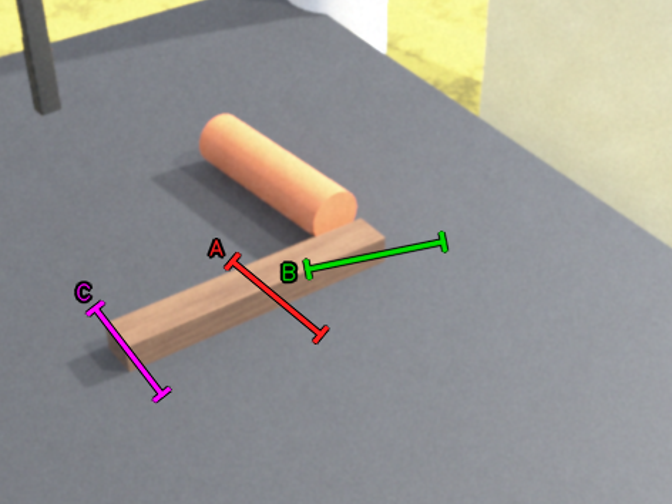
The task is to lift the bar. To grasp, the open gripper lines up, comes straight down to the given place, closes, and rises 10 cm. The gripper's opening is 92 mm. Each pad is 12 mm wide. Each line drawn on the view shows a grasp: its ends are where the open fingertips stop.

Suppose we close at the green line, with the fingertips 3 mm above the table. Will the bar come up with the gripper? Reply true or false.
false
